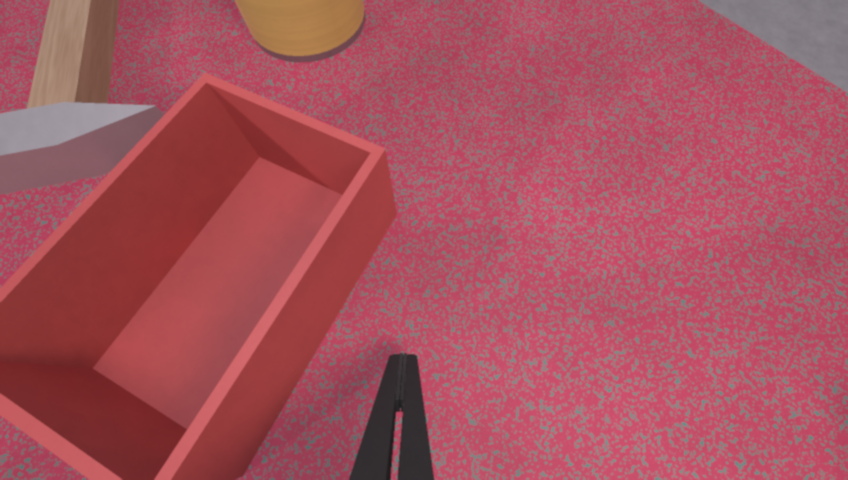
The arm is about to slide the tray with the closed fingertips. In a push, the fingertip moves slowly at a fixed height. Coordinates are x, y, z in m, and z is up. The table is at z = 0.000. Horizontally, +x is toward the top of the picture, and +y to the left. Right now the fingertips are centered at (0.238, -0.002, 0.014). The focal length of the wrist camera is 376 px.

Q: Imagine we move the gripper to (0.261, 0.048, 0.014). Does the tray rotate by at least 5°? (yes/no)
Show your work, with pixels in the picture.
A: The push goes from (403, 359) to (288, 302).
In the picture, it goes mostly left.
The center of mass is at (230, 274). Projected to the push's height, it's at (239, 279).
The push's line passes through the center of mass.
Pushing left, through the center of mass, slides it with almost no turn.
Answer: no
